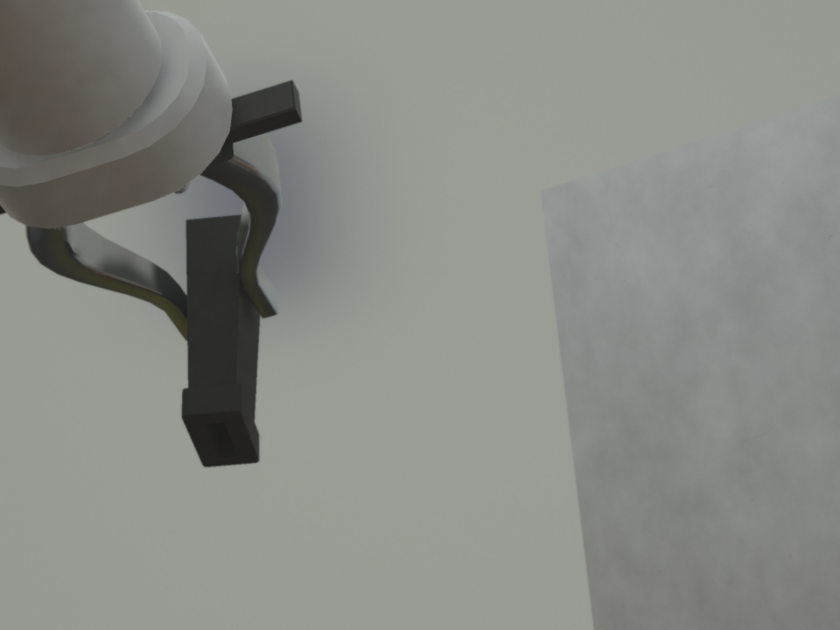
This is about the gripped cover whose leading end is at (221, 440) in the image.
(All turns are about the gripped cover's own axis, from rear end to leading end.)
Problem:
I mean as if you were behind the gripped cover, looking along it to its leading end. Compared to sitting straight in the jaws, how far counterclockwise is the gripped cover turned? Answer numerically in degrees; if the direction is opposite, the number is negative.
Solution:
11
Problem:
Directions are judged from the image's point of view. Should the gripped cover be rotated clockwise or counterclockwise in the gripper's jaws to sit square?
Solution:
counterclockwise
